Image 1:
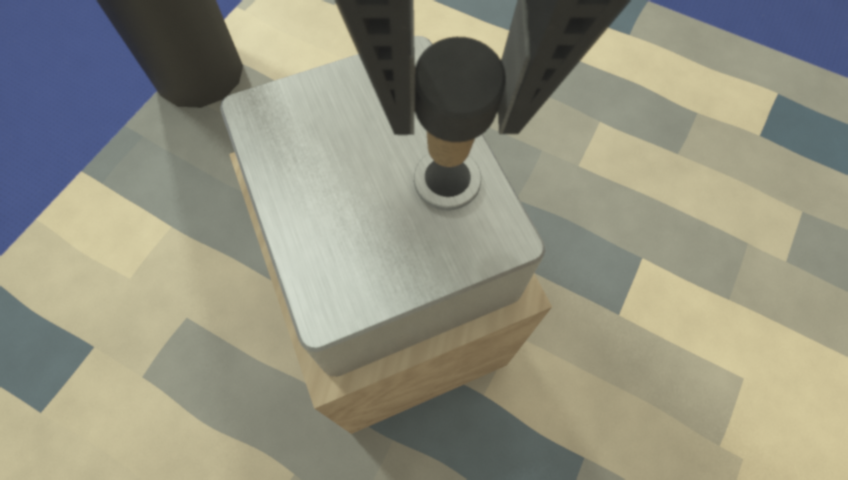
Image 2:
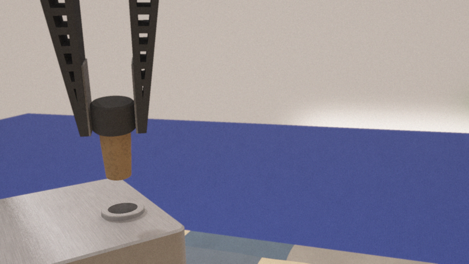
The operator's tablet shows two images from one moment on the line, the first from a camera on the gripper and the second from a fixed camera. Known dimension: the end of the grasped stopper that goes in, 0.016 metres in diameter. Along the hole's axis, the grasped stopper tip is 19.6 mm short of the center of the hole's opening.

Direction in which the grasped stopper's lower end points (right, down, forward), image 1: [-0.02, 0.25, 0.97]
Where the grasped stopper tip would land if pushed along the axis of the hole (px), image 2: (121, 208)
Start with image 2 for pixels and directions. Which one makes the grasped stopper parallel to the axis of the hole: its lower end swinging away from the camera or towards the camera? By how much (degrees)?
Towards, 9°
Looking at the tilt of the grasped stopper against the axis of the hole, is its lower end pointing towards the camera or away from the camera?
Away
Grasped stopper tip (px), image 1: (449, 146)
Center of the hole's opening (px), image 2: (122, 208)
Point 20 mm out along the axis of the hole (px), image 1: (450, 144)
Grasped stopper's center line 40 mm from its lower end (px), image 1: (459, 78)
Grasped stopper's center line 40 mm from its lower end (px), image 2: (112, 105)
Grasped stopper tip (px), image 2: (118, 174)
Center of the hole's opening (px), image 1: (447, 176)
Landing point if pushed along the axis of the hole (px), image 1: (446, 178)
